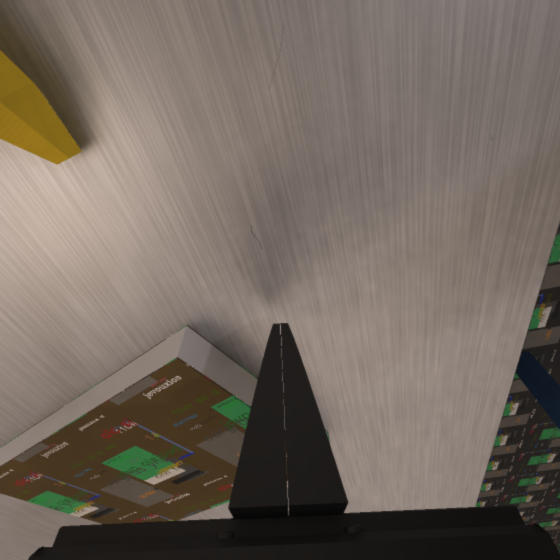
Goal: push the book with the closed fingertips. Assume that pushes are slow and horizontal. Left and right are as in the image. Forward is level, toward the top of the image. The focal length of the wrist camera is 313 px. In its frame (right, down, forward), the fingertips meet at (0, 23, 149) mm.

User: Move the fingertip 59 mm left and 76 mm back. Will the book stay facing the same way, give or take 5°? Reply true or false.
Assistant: true

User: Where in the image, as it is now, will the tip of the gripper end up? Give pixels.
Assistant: (183, 420)

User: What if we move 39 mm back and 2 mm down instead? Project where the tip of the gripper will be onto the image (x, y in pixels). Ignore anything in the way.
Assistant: (280, 376)

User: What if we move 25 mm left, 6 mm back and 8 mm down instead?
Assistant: (230, 326)
